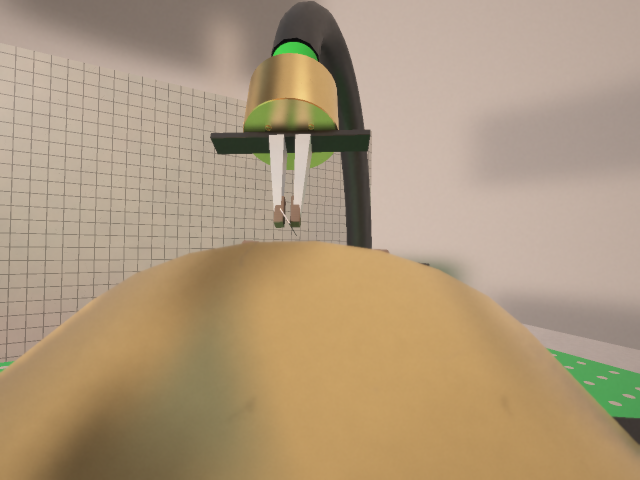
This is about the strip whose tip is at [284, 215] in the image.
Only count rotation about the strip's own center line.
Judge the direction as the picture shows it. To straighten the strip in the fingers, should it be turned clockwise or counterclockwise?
clockwise
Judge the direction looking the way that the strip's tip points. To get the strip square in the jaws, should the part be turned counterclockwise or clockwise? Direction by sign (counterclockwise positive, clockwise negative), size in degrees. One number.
+31.9
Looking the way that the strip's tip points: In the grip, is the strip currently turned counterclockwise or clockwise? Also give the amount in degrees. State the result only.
clockwise, 31.9°
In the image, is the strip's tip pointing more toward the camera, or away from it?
toward
